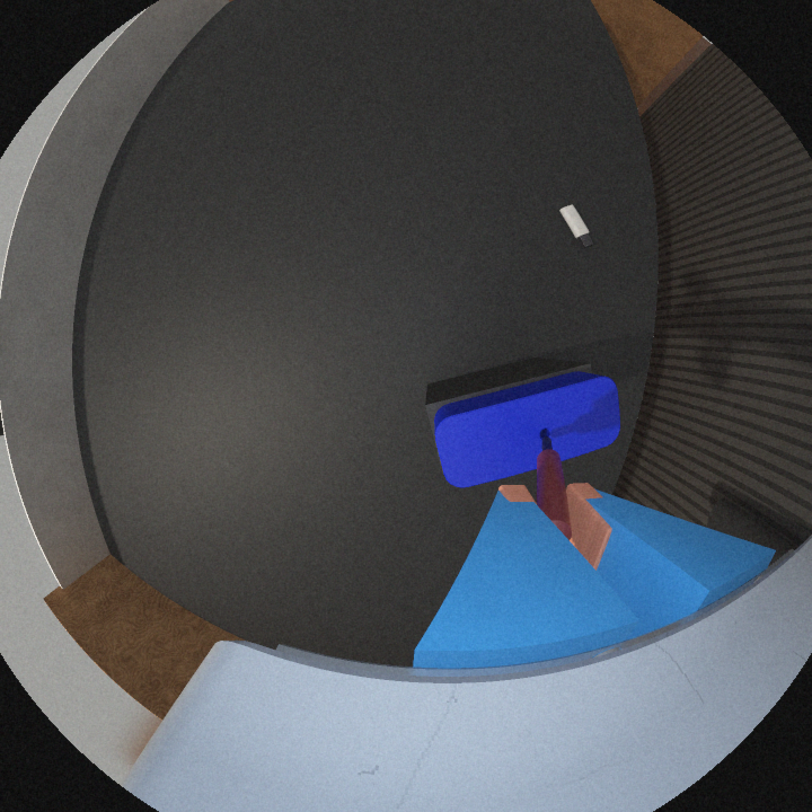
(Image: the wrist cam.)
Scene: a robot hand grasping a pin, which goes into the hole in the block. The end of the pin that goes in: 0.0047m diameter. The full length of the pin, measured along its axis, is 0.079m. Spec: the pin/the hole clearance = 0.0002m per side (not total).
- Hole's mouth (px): [545, 434]
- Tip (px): [545, 436]
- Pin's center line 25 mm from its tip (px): [548, 456]
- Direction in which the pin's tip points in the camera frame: [0.39, -0.24, 0.89]
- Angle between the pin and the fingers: 19 degrees
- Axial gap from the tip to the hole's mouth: 0.3 mm
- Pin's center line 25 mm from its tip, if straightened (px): [566, 453]
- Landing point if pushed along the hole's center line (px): [545, 436]

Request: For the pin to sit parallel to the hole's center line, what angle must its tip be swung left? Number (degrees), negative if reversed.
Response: 18

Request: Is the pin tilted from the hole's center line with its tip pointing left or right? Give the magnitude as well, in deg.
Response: 18 degrees right

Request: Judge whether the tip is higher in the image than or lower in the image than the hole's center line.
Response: Lower

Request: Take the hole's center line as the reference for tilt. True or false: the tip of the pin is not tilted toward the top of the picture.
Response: False

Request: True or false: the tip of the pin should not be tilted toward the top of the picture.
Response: True
